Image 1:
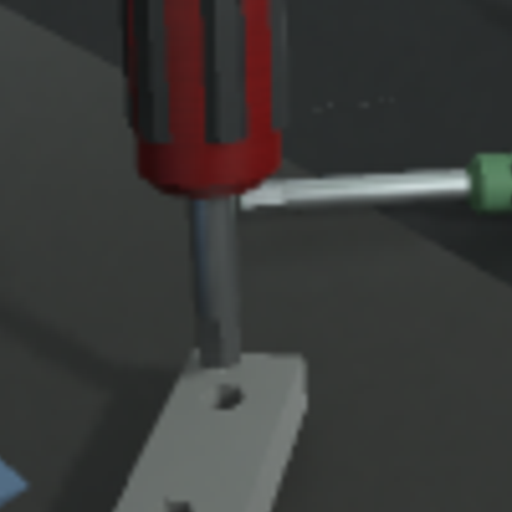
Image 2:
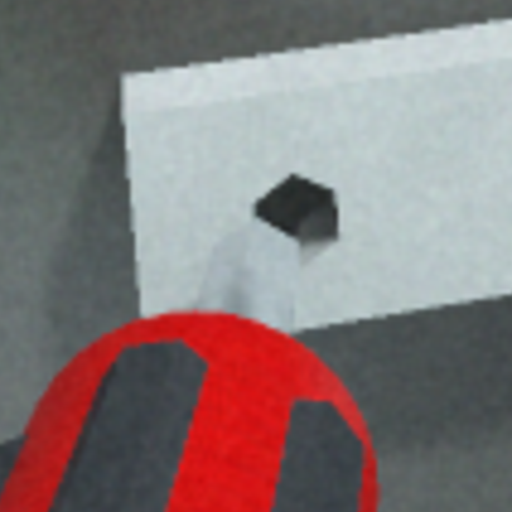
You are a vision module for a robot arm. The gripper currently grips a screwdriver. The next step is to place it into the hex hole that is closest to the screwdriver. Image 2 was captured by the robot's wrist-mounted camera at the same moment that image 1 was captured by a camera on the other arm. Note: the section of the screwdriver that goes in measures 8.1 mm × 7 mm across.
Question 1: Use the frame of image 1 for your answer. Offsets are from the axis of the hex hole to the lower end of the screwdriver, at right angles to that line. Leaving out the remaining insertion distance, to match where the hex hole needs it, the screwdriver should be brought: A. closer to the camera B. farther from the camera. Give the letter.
A
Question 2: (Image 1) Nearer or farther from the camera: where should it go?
nearer
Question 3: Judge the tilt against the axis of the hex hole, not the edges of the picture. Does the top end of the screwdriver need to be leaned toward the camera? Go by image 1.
Yes
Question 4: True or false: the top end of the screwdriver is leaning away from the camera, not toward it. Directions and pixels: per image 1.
True
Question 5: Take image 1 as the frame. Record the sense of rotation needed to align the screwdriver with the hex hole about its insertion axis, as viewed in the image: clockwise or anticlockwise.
anticlockwise
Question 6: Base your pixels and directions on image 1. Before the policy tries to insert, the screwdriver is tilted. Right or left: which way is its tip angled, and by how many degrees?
Left, 3 degrees
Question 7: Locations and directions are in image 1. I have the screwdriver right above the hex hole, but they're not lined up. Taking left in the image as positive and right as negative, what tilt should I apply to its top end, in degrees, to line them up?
3°
